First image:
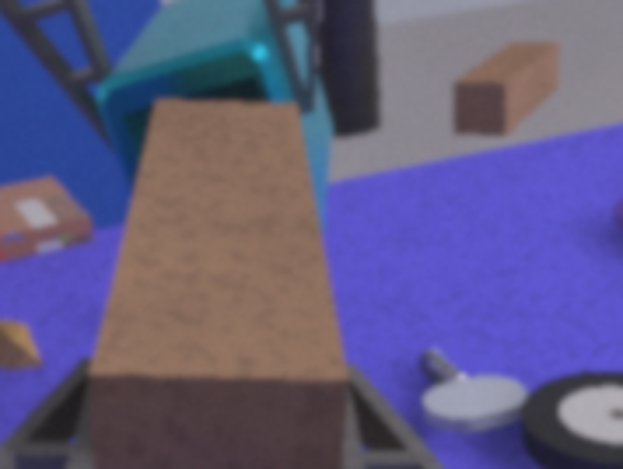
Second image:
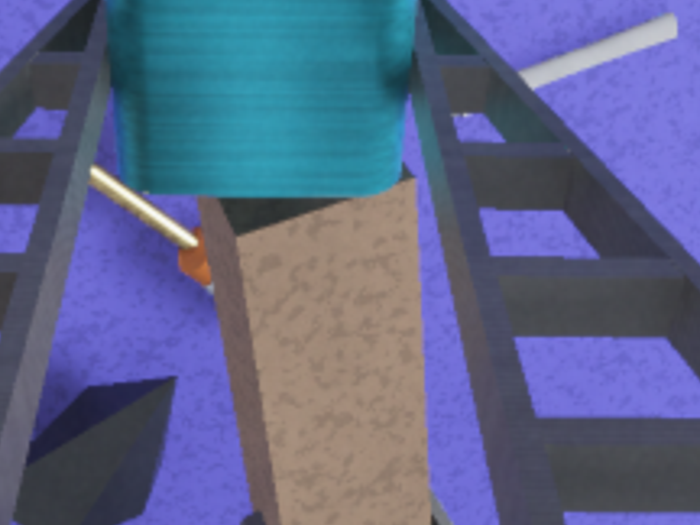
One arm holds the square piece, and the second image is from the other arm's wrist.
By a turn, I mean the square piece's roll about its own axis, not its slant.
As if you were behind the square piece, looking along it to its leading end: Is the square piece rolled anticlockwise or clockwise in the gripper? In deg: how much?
0°
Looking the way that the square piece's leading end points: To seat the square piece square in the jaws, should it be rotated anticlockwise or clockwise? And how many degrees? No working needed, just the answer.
0°
